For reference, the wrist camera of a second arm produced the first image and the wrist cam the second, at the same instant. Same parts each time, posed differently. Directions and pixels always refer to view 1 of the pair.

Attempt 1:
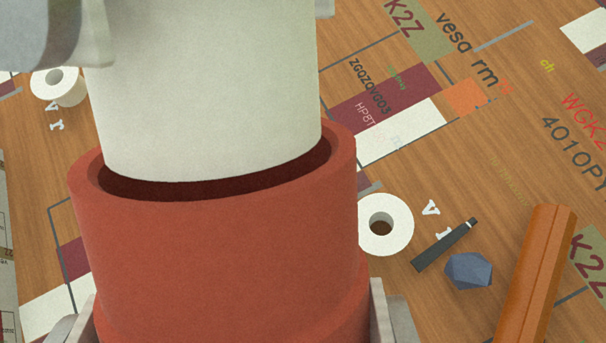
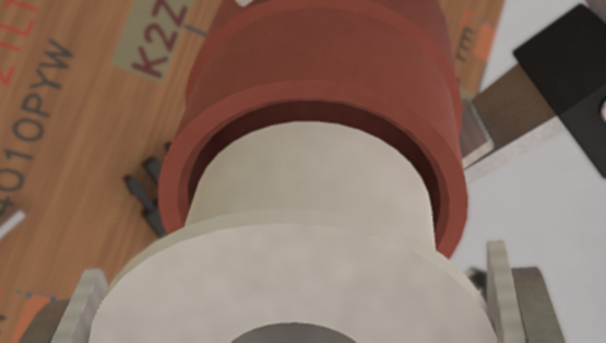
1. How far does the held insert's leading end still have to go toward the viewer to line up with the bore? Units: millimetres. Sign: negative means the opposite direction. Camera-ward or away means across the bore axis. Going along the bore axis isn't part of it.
0.0
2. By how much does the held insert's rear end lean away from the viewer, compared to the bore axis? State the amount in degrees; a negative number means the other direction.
0
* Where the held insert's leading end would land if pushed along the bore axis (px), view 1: (217, 147)
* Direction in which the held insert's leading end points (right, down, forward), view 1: [0.06, 0.93, 0.37]
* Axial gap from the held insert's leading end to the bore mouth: 1.4 mm

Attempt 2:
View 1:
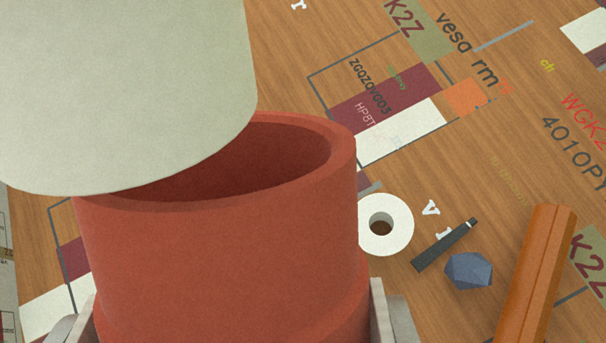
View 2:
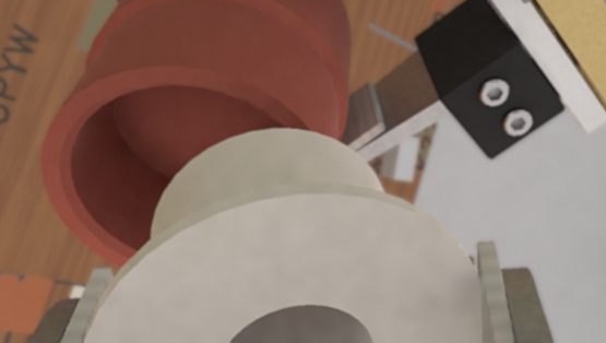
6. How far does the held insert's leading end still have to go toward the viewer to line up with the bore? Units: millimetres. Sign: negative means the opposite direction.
-8.3
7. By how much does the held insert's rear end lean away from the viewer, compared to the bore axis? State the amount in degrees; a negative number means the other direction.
-15
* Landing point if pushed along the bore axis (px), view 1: (144, 179)
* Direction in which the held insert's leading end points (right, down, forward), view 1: [0.08, 0.79, 0.61]
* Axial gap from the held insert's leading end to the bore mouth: 9.3 mm

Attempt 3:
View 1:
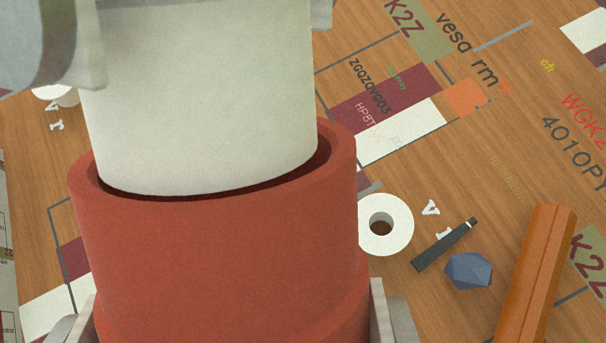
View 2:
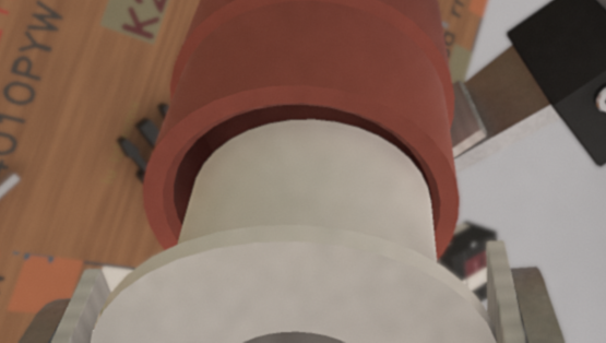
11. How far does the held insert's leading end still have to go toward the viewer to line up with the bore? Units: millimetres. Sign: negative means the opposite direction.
-0.9
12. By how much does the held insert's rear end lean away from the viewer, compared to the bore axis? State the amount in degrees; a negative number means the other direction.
0
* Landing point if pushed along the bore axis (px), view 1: (211, 150)
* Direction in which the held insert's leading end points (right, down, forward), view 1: [0.06, 0.93, 0.37]
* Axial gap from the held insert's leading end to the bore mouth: 0.2 mm

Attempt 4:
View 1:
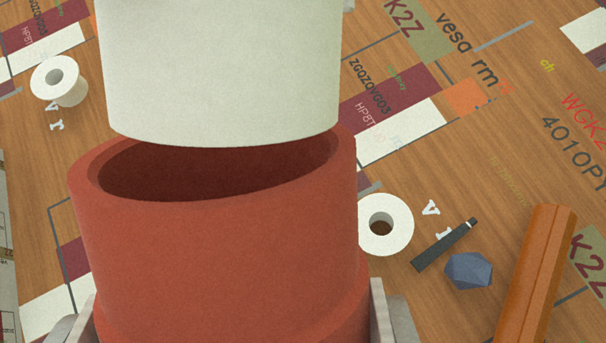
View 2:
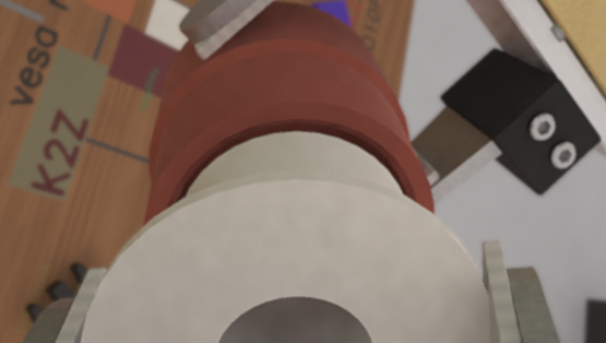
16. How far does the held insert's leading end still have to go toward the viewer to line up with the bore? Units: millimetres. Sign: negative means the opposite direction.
-2.2
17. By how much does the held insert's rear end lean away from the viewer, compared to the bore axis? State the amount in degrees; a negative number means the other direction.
1
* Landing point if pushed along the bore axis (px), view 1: (232, 150)
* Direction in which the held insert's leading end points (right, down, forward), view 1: [-0.02, 0.94, 0.34]
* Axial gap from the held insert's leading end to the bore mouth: 5.6 mm

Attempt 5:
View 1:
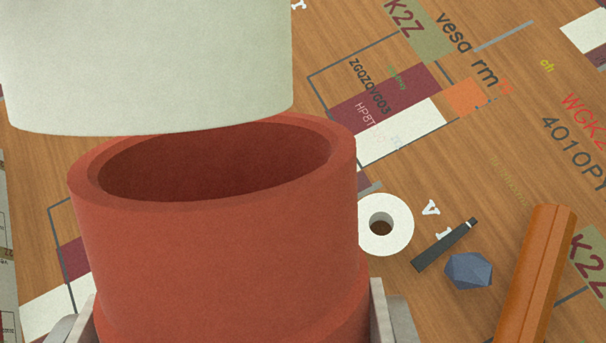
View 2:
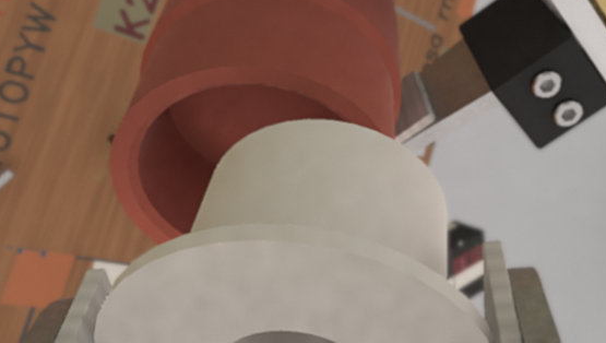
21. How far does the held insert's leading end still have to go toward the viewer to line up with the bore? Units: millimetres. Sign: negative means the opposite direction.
-10.3
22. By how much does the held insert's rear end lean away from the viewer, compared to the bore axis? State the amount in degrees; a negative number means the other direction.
4
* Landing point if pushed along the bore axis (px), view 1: (175, 179)
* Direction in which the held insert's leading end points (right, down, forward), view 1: [0.02, 0.95, 0.30]
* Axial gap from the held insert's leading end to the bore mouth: 9.9 mm

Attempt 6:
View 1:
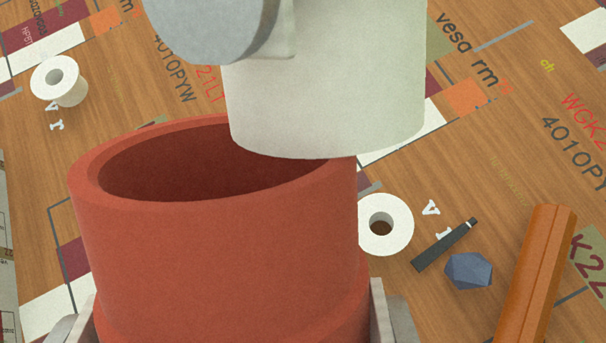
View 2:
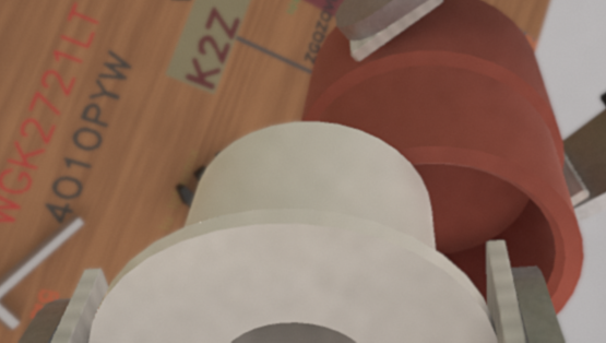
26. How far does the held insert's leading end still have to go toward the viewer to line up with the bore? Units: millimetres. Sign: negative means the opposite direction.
6.5
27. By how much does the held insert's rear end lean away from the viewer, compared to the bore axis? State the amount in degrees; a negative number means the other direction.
-2
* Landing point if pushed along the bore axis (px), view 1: (326, 125)
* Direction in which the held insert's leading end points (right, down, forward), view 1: [0.08, 0.91, 0.40]
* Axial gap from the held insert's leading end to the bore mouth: 0.7 mm
